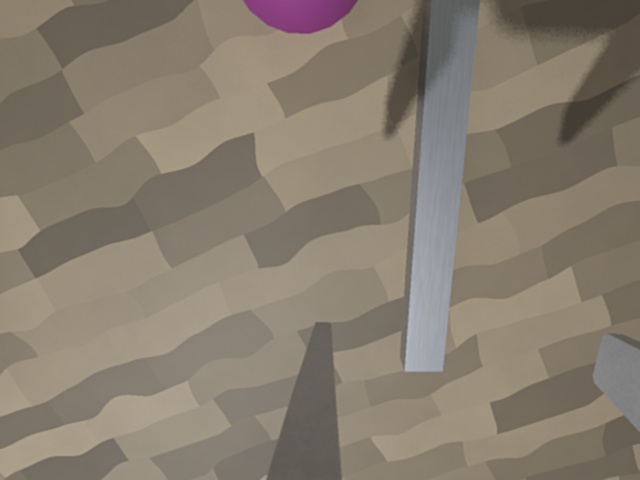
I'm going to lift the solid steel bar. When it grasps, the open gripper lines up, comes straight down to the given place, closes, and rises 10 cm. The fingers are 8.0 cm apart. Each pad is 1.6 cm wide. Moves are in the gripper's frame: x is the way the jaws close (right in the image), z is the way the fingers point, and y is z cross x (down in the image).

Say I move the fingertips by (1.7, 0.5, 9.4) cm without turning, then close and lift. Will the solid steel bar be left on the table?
No.
